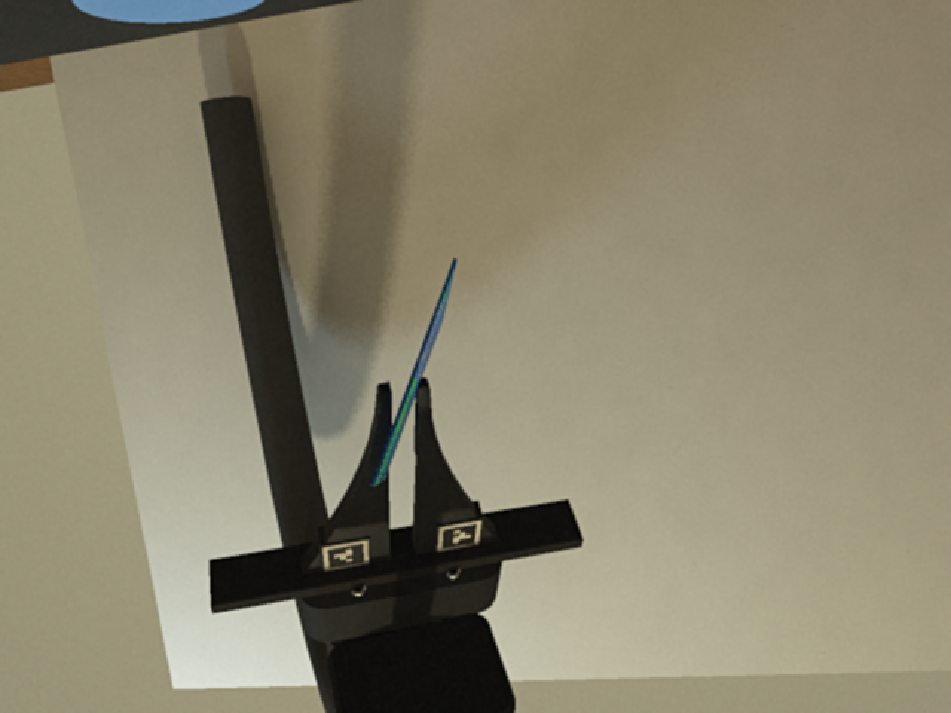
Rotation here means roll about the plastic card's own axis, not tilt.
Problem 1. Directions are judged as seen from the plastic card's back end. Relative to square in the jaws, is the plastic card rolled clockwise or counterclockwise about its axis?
Counterclockwise
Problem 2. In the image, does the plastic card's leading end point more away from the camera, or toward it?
Toward
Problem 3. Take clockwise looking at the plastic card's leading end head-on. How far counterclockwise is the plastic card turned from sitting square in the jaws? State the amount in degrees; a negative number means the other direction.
-28
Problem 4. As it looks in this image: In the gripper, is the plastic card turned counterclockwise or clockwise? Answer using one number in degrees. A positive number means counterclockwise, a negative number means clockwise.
-28
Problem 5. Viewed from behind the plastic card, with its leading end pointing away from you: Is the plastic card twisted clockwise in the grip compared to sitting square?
No
